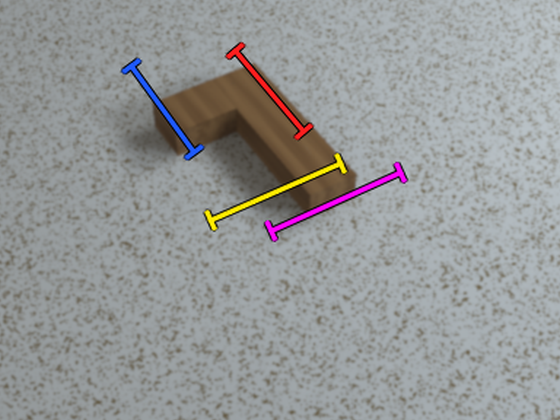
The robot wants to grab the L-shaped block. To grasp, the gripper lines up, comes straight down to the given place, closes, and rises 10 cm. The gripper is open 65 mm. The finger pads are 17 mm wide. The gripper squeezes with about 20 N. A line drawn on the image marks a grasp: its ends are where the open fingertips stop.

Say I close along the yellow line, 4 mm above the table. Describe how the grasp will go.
It's held firmly, and lifts cleanly.
